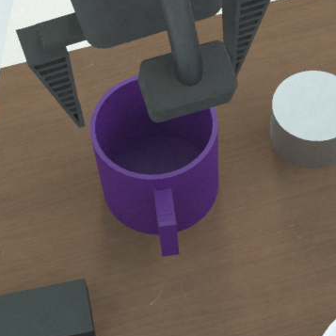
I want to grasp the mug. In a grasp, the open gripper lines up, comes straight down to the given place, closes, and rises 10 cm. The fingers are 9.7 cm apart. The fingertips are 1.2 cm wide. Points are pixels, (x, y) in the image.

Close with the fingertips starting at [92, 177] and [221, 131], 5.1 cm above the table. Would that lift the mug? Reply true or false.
true
